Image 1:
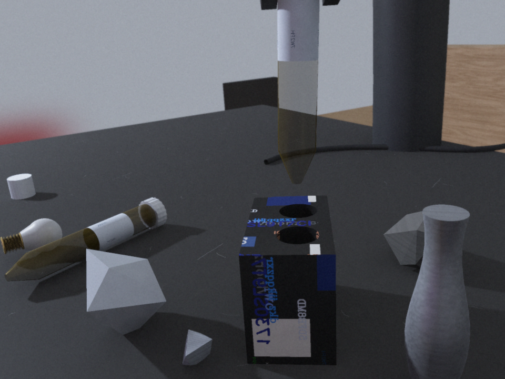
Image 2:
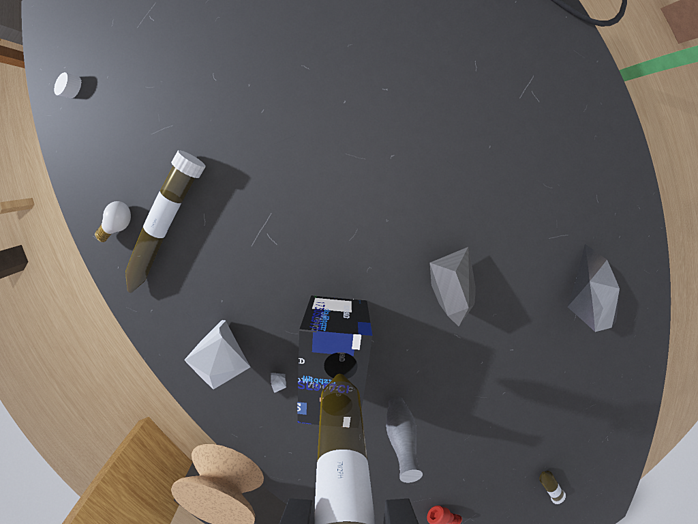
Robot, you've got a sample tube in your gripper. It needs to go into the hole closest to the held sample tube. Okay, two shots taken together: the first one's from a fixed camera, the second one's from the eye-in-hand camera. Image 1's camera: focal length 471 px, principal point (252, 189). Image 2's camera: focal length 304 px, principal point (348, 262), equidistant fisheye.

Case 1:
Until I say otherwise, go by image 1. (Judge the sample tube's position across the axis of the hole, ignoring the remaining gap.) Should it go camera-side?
Yes.
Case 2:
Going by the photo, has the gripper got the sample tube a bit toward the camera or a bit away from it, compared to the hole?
A bit away from the camera, 2 mm.
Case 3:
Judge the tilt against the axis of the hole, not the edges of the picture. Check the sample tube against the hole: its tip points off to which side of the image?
Left
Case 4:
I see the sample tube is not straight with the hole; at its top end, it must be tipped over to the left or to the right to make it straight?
It must be tipped to the left.
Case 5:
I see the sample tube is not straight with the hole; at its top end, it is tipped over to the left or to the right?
It is tipped to the right.
